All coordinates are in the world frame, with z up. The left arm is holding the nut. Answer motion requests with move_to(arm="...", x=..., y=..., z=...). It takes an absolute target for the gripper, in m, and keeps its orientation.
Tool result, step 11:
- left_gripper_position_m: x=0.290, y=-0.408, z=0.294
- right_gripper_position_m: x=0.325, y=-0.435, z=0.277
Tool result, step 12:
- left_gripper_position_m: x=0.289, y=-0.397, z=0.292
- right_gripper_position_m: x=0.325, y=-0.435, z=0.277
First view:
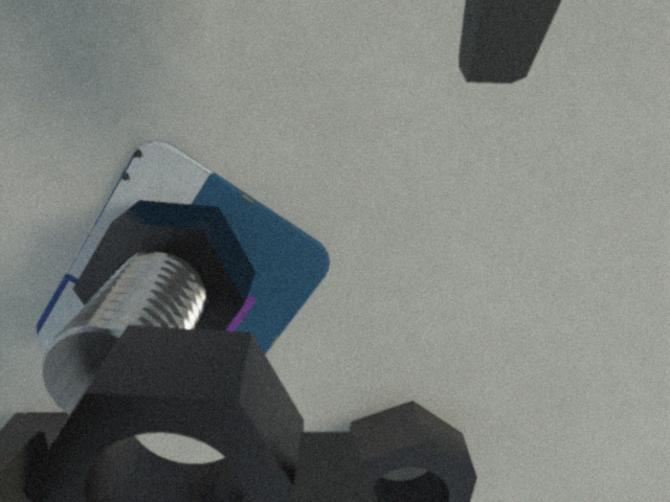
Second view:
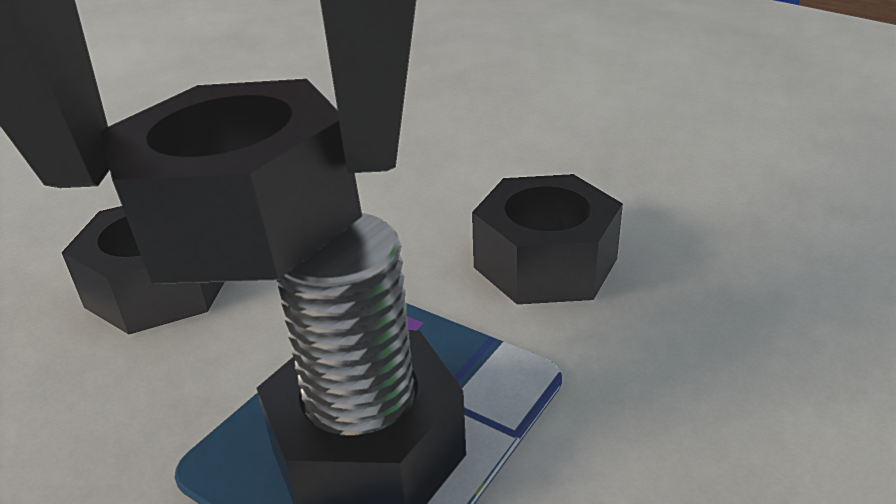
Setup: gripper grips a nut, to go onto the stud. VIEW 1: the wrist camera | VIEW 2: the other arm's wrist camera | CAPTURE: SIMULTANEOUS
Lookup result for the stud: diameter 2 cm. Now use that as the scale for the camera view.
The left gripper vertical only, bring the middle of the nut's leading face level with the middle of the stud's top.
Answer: move_to(arm="left", x=0.289, y=-0.397, z=0.291)

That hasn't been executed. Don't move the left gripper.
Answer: move_to(arm="left", x=0.289, y=-0.397, z=0.292)
